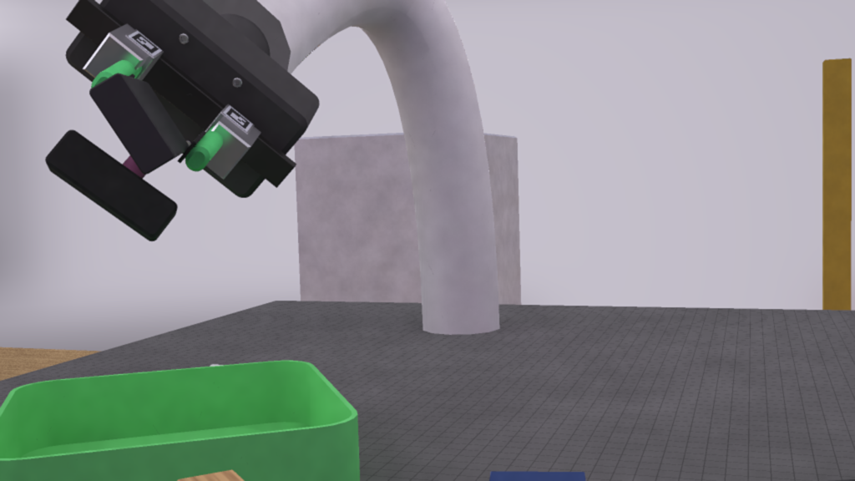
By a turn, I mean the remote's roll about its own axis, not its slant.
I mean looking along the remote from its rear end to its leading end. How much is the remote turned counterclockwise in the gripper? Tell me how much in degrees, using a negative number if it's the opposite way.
+19
